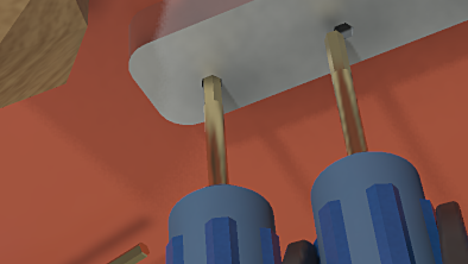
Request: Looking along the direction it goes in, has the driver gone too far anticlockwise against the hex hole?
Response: No
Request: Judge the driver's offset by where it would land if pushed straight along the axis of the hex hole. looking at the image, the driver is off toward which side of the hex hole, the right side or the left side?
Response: the left side
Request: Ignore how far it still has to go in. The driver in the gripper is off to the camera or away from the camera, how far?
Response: To the camera, 1.1 mm.
